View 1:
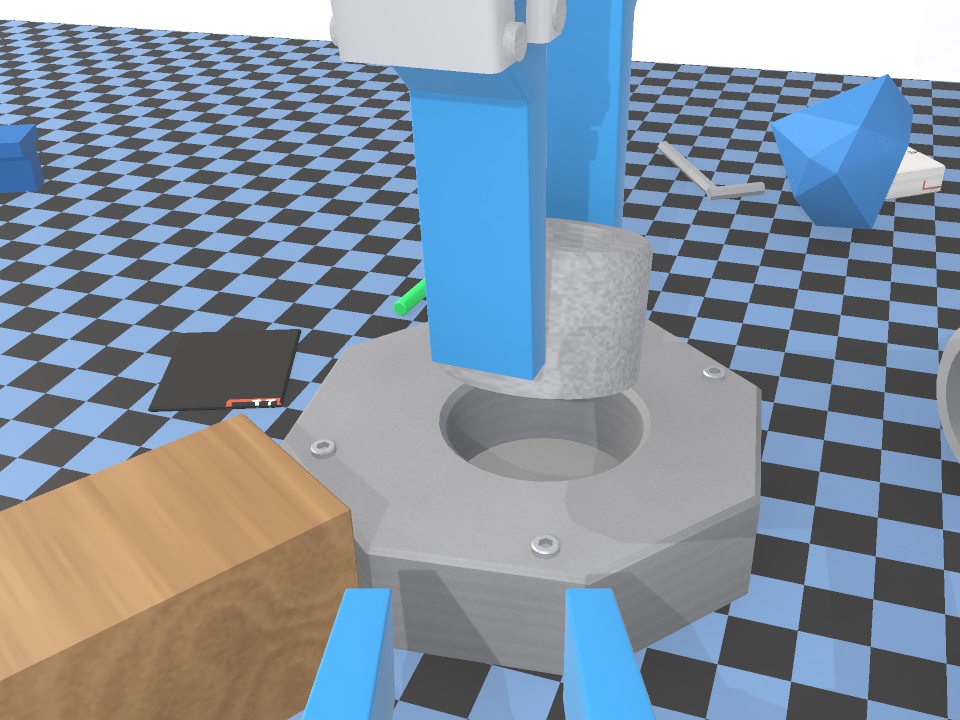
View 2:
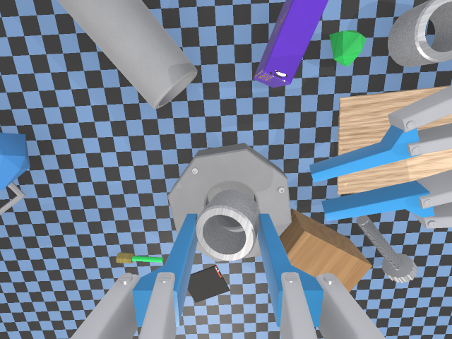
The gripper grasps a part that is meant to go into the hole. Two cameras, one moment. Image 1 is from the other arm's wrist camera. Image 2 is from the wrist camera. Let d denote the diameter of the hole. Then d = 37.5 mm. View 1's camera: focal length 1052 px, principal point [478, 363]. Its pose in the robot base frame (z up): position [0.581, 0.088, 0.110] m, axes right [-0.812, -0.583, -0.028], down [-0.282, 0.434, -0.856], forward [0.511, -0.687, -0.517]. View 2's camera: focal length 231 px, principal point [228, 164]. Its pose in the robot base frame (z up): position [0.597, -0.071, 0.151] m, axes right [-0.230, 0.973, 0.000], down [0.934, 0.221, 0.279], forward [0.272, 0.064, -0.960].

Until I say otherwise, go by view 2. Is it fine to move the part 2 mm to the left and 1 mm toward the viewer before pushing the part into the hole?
No. Tilt the part's tail end 15 degrees to the right, pivoting on its leading end. Then make that move, and guide it straight in.
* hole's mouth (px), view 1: [544, 417]
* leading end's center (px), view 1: [537, 366]
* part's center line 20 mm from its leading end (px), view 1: [547, 258]
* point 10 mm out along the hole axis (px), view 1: [544, 372]
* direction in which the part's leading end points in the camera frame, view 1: [-0.07, 0.95, 0.29]
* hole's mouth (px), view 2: [231, 205]
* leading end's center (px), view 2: [233, 214]
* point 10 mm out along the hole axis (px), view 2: [231, 212]
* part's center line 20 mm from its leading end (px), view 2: [225, 230]
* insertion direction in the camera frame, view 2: [0.00, -0.28, 0.96]
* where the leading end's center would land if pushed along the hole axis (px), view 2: [233, 206]
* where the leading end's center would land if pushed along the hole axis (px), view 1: [537, 420]
